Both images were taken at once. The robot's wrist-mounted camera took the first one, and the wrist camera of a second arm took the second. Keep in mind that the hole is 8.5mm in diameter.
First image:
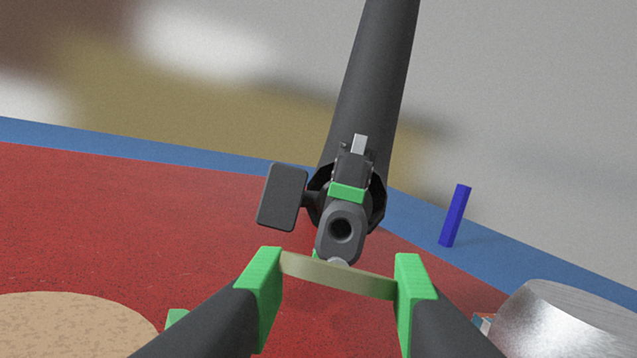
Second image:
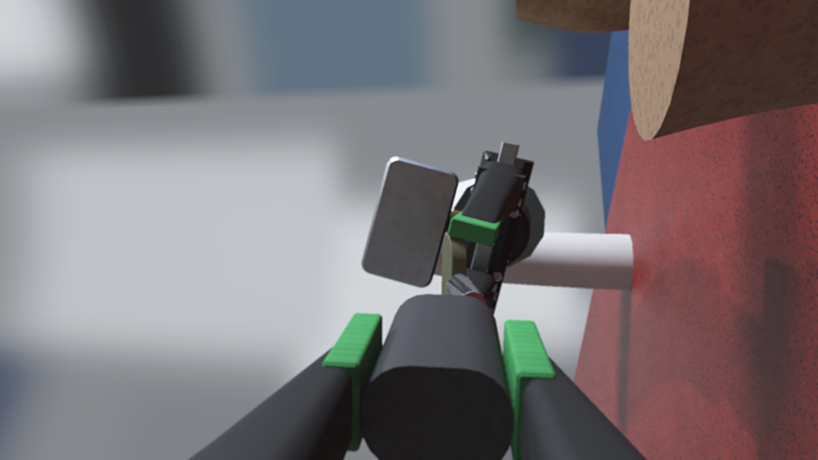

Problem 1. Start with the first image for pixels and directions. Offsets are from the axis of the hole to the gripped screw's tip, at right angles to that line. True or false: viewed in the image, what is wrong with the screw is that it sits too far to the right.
False
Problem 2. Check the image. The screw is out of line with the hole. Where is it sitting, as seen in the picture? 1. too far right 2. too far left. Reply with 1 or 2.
2
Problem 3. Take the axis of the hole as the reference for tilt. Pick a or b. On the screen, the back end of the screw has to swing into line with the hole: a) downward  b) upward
a
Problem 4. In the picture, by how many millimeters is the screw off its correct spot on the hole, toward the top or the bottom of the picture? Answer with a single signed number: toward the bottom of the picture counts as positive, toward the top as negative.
+9.6 mm
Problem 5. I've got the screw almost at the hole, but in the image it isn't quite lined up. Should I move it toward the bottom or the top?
top
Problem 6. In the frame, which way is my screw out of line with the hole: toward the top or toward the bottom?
bottom
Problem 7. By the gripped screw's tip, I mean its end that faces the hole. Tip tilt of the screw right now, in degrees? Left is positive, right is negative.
+3°
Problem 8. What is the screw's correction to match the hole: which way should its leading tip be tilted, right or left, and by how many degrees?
Right, 3 degrees
